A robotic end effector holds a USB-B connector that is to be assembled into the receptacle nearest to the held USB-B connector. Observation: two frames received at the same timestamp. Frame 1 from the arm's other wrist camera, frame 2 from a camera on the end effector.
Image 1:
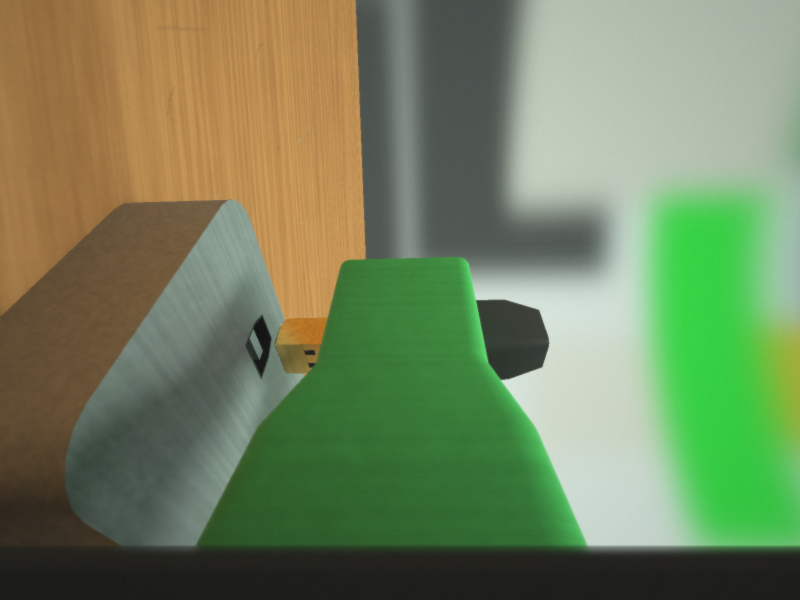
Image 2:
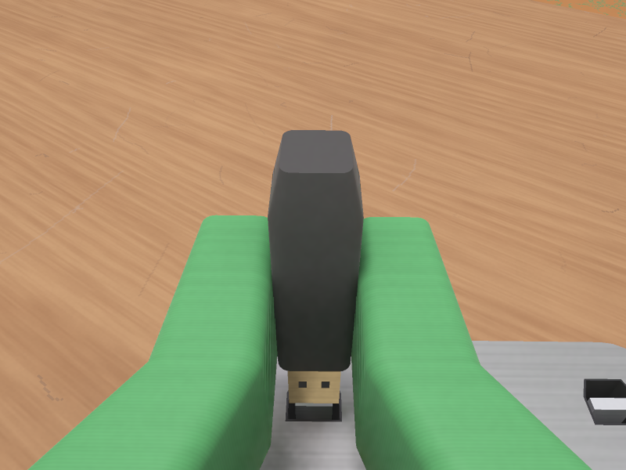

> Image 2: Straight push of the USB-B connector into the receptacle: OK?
Yes. It's lined up and straight, so push it straight in.

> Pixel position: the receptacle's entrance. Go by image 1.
(260, 344)

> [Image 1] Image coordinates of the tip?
(284, 343)

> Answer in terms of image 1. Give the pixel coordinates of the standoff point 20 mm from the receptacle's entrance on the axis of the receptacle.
(370, 342)

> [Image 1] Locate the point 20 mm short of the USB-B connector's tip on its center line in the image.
(394, 341)

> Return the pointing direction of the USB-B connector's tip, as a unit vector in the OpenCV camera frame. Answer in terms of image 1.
[-1.00, 0.02, 0.03]

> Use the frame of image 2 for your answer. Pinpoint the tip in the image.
(314, 384)

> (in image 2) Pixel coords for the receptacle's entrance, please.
(313, 397)

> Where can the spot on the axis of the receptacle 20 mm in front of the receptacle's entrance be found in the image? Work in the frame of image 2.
(314, 325)

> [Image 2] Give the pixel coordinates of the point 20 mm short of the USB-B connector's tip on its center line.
(314, 306)

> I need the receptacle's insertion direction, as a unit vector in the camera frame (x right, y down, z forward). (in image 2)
[0.00, 0.74, 0.68]

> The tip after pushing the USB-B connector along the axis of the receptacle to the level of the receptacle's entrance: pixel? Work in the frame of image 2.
(313, 397)

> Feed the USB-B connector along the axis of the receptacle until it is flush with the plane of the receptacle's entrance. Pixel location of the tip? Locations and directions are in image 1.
(260, 344)
